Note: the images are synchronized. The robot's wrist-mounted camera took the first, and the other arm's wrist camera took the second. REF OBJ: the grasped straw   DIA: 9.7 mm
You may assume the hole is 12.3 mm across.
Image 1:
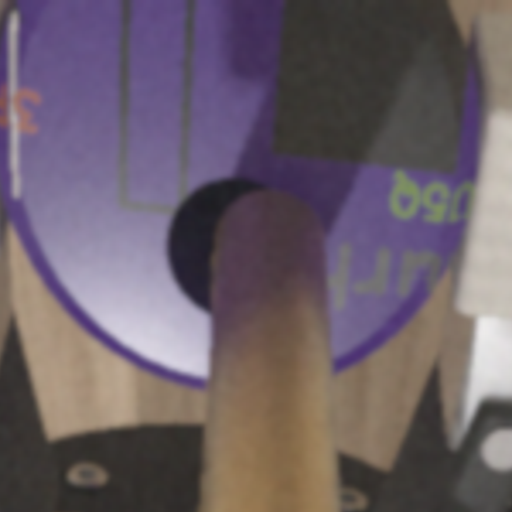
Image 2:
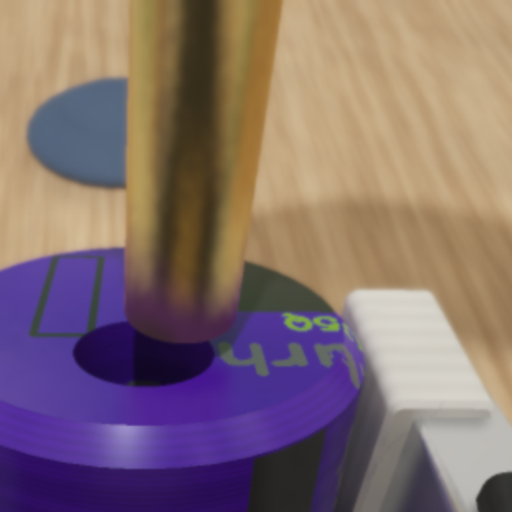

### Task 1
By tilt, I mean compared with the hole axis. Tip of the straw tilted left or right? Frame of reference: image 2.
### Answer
Left

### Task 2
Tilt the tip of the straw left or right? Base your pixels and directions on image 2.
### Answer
Right

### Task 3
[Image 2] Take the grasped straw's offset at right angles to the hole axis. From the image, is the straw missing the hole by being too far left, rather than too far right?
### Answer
No

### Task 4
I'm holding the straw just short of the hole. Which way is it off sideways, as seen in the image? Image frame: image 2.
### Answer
Right.

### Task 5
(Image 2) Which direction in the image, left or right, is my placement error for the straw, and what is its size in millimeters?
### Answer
Right, 3.0 mm

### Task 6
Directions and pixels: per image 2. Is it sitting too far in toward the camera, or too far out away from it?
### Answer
Too far out away from it

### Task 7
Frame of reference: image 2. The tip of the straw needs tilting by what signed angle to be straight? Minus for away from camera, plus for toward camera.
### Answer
+9°

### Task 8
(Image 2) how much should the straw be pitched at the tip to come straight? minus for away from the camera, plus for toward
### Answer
+9°

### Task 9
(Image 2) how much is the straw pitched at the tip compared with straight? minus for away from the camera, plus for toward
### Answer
-9°
